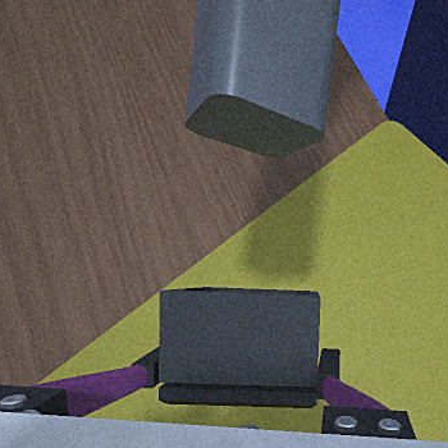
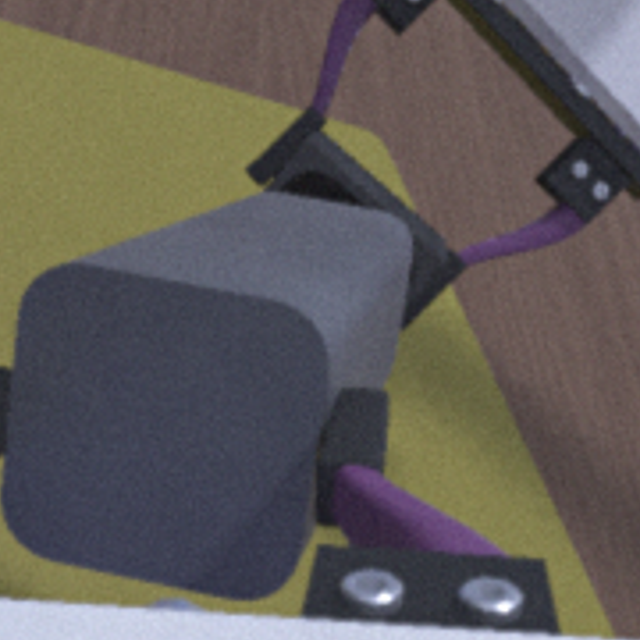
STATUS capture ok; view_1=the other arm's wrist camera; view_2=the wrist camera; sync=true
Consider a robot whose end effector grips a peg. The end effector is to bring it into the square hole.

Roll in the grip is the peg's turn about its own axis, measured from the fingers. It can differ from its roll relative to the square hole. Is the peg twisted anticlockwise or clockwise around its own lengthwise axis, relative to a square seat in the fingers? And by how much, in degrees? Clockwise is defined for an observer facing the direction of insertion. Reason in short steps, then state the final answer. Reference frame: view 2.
Across its leading end, its midline runs from [227, 274] to [403, 307]
Square in the fingers, that would run from [226, 284] to [404, 297]
So it's rolled about 7° clockwise
Final answer: 7° clockwise

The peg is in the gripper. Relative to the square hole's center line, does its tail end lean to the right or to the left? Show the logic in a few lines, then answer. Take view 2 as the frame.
Leading end at [314, 290]
50 mm back along its center line: [256, 345]
If it were straight, that would be at [281, 356]
The difference has a component of 24.4 px to the left
At about 6.13 px/mm, that's 24.4 / 6.13 = 4.0 mm
Its tail end leans asin(4.0 / 50) = 5° that way, so its leading end points to the right
Final answer: left

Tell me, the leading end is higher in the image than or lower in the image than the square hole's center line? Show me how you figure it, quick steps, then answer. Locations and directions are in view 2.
Leading end at [314, 290], square hole at [318, 268]
Gap along the axis ≈ 52.1 mm
Pushed straight in, it lands at [337, 247]
Its miss has a component of 20.7 px toward the top of the picture
Scale that way ≈ 3.84 px/mm
Offset = 20.7 / 3.84 = 5.4 mm
Final answer: higher

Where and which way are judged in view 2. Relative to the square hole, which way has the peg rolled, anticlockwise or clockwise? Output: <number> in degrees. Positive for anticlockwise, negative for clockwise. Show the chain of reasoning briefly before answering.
Across its leading end, its midline runs from [227, 274] to [403, 307]
Matched to the square hole, that would run from [247, 230] to [382, 351]
So it's rolled about 32° anticlockwise
Final answer: +32
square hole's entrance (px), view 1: [252, 290]
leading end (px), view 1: [253, 131]
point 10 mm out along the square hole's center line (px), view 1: [253, 262]
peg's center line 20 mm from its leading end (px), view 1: [260, 69]
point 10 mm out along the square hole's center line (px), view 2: [314, 276]
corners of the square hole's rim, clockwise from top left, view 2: [309, 156], [430, 262], [326, 375], [207, 274]
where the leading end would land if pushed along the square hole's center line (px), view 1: [249, 291]

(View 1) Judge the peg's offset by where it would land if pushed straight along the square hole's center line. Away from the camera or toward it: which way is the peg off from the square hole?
toward

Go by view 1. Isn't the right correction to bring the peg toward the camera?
No
